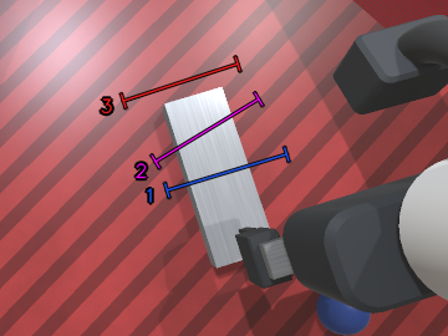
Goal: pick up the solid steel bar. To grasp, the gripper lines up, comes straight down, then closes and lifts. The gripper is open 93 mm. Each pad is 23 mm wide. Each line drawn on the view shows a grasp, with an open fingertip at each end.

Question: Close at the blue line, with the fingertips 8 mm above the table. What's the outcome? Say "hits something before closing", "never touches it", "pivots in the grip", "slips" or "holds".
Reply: holds
